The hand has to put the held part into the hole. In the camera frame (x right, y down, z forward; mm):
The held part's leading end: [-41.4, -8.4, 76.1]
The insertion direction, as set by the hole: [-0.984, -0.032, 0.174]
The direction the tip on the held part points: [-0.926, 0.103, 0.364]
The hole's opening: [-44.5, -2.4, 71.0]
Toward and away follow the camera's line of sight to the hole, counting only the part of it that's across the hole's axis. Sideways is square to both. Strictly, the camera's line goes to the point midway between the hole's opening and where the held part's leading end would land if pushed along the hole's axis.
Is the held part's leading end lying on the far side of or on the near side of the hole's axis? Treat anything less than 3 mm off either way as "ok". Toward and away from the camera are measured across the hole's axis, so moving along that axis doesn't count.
far side
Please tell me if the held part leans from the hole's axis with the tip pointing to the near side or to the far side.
far side
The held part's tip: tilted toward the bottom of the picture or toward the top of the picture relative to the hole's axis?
down
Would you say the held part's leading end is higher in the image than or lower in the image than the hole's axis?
higher
